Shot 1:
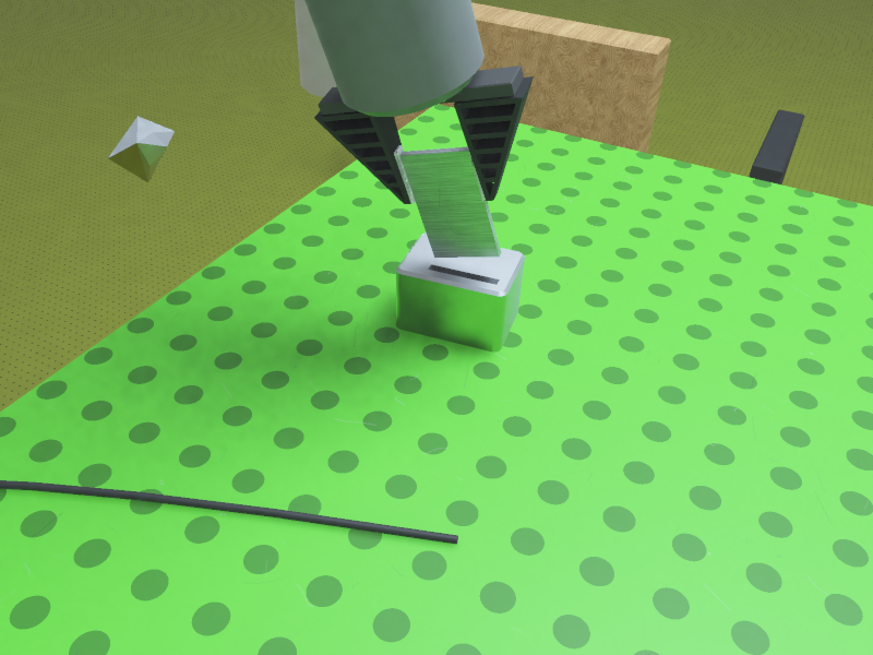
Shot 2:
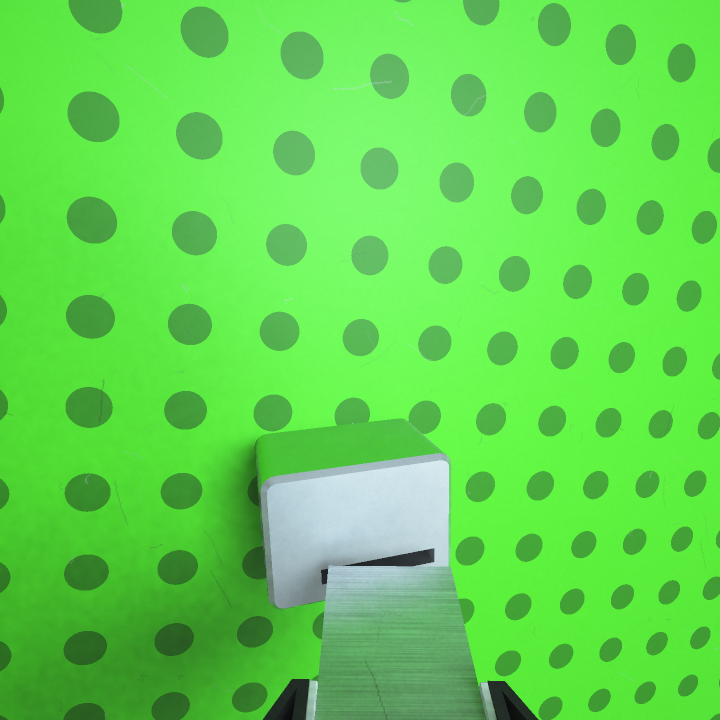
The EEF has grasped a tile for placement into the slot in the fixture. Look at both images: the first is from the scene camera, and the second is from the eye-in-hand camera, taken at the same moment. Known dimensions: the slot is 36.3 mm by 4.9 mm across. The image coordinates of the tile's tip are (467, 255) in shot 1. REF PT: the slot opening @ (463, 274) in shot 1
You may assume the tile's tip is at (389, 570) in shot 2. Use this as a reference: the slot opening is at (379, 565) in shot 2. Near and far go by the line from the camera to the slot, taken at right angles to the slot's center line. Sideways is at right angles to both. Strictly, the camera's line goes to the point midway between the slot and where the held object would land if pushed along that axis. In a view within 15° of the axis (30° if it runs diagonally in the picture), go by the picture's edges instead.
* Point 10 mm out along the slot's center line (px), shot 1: (464, 257)
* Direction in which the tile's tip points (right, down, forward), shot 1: [0.27, 0.73, 0.63]
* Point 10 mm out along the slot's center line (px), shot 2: (390, 587)
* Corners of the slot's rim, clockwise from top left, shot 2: (321, 569), (434, 548), (434, 562), (321, 584)
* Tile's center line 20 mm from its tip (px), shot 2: (393, 632)
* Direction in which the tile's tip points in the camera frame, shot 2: [0.01, -0.34, 0.94]
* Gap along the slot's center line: 8.8 mm
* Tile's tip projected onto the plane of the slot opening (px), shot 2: (380, 552)
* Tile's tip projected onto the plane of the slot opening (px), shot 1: (466, 270)
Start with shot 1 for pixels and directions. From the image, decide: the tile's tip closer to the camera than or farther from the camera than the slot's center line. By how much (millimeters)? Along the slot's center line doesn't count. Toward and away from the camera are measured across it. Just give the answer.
4.2 mm farther
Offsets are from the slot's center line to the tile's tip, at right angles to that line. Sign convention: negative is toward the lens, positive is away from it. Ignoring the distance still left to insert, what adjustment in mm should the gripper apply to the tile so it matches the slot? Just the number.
-4.2
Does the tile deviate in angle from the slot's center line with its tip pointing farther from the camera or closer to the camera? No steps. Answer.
Farther
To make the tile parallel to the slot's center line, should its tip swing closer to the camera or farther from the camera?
Closer
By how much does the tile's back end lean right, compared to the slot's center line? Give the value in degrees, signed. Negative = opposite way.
-17
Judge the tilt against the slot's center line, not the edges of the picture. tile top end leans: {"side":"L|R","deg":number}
{"side":"L","deg":17}
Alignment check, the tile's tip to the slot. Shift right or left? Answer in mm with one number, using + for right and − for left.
-1.4
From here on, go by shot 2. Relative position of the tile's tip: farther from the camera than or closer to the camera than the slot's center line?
Closer
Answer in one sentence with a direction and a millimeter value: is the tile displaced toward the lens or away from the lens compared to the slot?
It is displaced 4.0 mm toward the lens.
